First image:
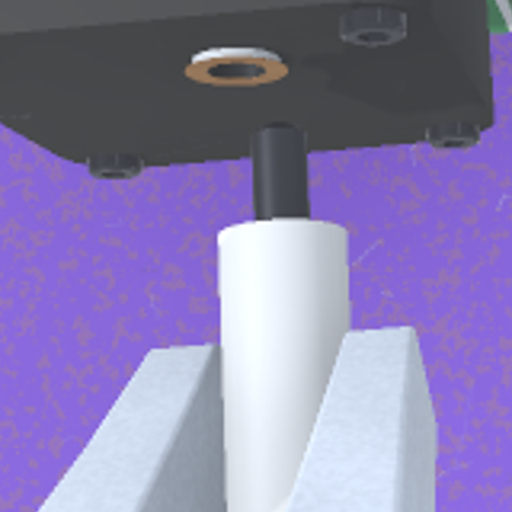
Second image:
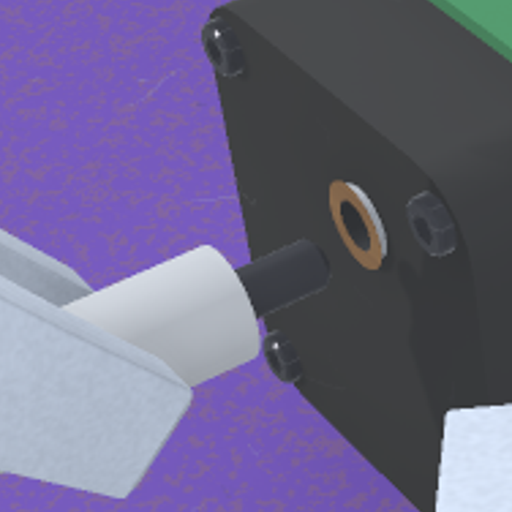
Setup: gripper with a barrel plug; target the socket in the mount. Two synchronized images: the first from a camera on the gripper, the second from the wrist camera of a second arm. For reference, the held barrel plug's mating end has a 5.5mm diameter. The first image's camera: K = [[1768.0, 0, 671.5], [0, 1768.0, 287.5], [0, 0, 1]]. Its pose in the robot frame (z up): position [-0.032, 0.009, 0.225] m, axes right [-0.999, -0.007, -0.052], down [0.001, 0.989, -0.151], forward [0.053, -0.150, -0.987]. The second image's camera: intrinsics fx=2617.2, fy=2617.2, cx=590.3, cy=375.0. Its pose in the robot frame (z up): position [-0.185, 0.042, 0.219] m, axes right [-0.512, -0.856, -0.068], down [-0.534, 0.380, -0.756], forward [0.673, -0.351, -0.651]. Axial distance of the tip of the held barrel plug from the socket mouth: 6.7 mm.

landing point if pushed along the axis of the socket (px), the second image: [376, 234]

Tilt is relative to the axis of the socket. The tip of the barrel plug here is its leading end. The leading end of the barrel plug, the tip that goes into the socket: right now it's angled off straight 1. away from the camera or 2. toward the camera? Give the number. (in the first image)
1

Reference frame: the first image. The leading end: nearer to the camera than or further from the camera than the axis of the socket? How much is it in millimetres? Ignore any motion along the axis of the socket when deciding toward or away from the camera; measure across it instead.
nearer, 2.6 mm

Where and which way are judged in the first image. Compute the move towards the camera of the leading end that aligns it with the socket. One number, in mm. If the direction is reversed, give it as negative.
-2.6
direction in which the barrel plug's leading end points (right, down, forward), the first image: [-0.08, -0.98, 0.18]
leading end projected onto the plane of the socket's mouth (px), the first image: [275, 63]
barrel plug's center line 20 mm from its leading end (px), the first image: [286, 323]
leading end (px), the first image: [278, 127]
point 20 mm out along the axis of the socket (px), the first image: [245, 263]
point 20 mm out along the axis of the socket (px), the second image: [189, 304]

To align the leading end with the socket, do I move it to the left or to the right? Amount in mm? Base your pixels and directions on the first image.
left, 3.9 mm
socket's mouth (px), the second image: [355, 225]
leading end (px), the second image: [321, 260]
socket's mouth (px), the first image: [236, 70]
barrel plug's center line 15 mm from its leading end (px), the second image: [193, 317]
